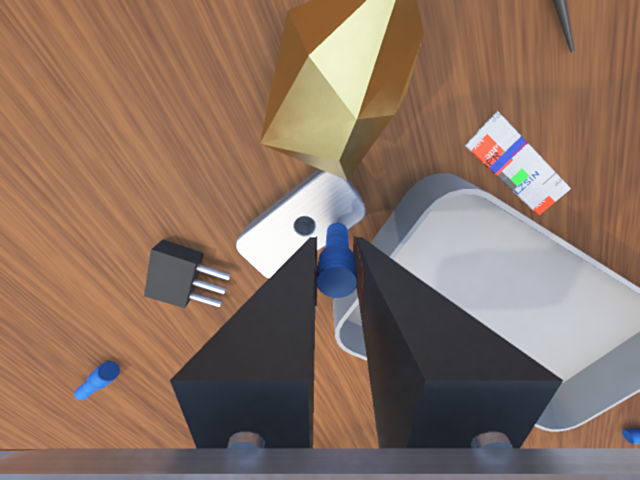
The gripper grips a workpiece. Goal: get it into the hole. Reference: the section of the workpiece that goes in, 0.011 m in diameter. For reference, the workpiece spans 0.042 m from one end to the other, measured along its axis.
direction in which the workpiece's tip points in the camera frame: [0.06, -0.48, 0.87]
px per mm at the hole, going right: 1.9
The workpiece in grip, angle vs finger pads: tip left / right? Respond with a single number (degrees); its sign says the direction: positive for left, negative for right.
-4
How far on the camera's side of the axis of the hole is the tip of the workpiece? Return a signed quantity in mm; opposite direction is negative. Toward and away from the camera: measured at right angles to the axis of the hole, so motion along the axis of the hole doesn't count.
0.1
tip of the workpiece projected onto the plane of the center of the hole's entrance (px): (336, 226)
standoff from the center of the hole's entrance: 7.4 mm
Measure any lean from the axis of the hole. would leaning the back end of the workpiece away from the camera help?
no
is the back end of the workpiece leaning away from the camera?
yes
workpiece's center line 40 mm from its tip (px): (336, 280)
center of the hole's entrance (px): (304, 226)
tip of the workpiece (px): (337, 232)
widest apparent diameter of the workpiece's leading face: 21 px
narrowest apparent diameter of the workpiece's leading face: 19 px
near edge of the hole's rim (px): (304, 216)
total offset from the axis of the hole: 17.0 mm
